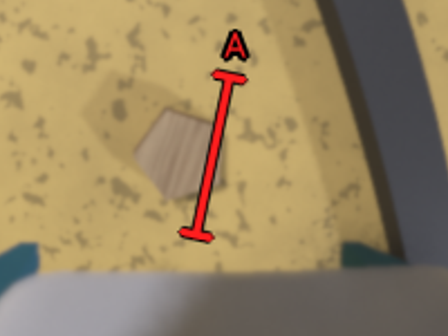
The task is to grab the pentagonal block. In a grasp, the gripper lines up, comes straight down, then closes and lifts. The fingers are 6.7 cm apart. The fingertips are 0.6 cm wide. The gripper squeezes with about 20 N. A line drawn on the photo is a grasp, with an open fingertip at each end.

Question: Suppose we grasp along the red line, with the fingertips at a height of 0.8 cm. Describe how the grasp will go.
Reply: It's held firmly, and lifts cleanly.
